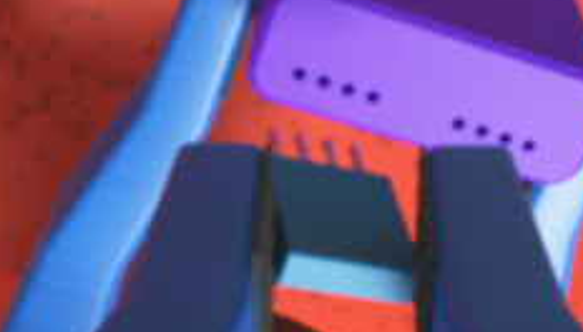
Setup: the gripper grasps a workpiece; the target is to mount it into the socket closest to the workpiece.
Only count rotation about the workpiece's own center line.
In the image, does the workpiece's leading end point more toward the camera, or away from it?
Away

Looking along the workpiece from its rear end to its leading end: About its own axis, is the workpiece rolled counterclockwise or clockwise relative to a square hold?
Clockwise
